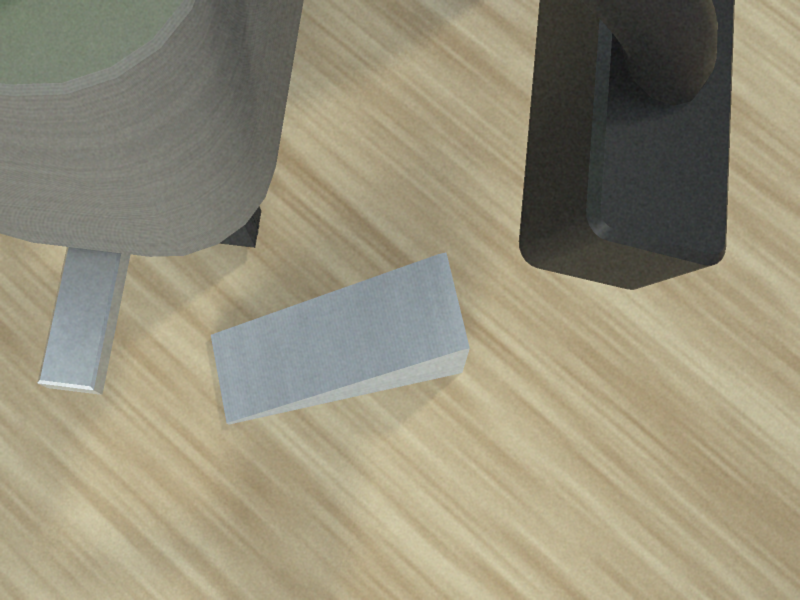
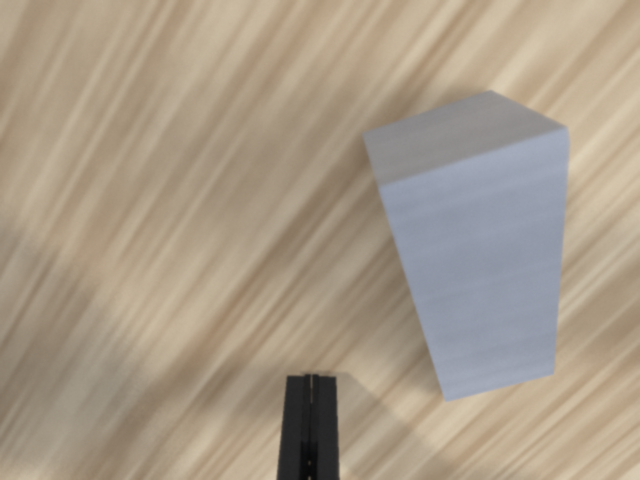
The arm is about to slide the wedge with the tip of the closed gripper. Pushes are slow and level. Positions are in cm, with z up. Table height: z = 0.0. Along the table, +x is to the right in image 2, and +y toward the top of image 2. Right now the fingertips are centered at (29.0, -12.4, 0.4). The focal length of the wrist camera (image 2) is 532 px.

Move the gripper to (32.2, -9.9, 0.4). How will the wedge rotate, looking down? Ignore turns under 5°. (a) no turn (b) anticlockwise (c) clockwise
b

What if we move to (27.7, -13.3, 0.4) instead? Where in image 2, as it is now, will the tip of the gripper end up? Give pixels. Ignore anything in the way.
(254, 434)

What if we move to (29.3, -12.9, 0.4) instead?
(326, 422)

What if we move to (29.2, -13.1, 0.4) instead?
(321, 429)

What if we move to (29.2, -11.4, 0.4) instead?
(323, 368)
